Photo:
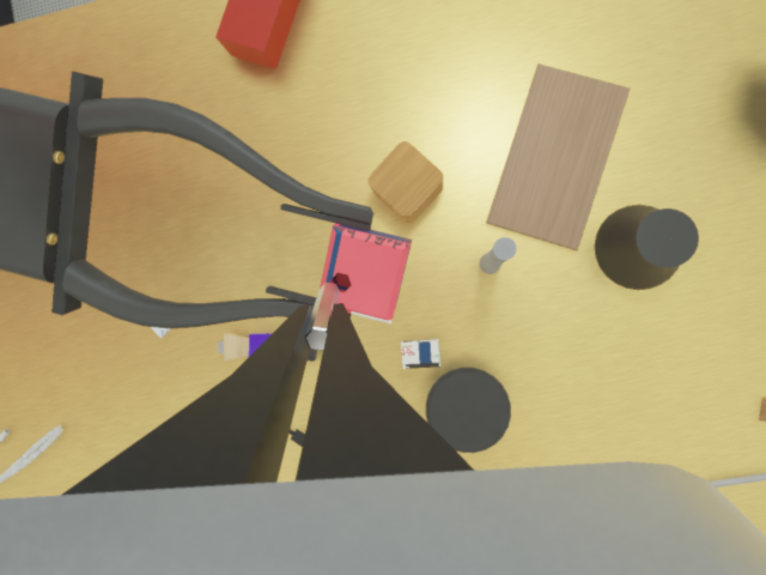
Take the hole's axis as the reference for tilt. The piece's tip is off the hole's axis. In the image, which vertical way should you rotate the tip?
Down

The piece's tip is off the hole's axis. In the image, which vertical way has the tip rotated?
Up

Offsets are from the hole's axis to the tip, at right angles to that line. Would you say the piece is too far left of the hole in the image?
Yes

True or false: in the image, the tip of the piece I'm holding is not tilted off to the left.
False

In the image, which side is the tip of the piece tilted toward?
Left

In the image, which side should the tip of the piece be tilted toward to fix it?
Right

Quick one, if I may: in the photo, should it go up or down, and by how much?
Up, 2 mm

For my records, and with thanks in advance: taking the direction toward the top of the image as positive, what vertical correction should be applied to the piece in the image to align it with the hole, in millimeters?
+2 mm

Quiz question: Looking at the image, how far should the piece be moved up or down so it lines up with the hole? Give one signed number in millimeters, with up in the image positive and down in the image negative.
+2 mm
